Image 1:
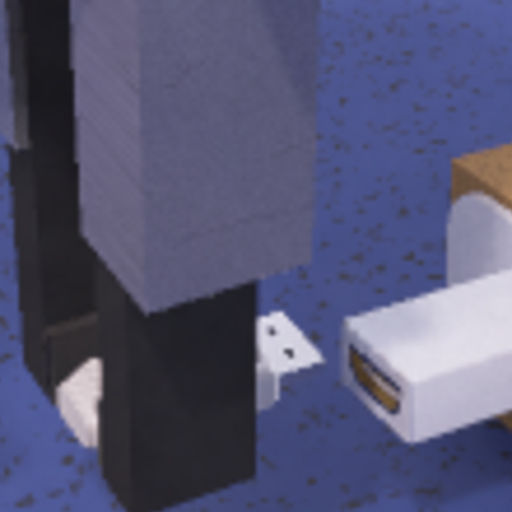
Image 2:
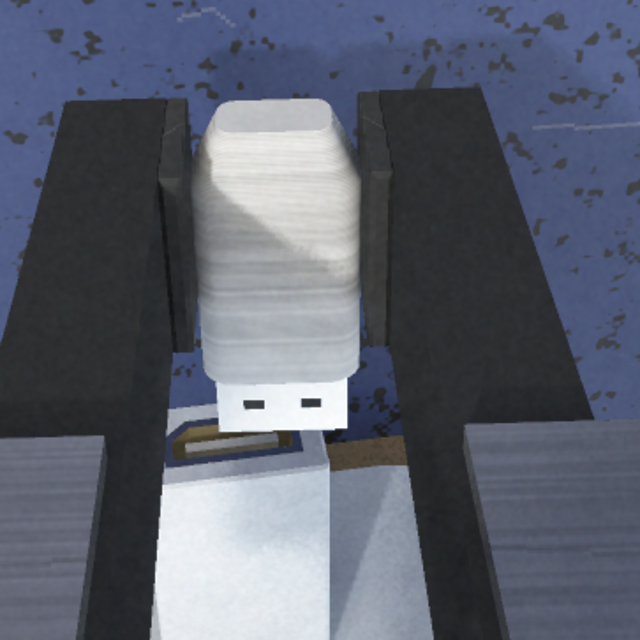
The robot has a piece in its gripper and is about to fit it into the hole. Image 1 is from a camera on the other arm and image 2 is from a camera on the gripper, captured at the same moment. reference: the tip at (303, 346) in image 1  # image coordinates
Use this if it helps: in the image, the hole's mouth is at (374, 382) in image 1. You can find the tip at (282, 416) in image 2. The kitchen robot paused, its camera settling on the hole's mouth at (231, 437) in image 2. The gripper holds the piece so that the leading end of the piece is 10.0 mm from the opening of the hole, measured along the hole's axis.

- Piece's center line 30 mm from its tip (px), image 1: (131, 399)
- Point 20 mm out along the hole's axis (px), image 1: (265, 417)
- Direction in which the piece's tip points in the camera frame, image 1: [0.86, -0.24, 0.45]
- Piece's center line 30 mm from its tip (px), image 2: (276, 198)
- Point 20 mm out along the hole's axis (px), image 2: (223, 311)
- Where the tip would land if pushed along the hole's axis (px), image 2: (284, 478)
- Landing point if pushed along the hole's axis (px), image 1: (357, 329)

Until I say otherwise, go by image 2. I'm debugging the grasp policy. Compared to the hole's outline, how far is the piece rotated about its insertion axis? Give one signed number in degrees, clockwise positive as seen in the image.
7°

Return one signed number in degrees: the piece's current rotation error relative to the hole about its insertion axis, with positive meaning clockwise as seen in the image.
7

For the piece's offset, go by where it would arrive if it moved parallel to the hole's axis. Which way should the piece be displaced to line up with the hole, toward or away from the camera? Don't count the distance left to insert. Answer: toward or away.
away

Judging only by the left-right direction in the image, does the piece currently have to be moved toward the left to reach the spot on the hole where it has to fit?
Yes

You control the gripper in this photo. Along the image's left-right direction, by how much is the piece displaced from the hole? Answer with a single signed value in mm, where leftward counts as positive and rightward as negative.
-6.0 mm
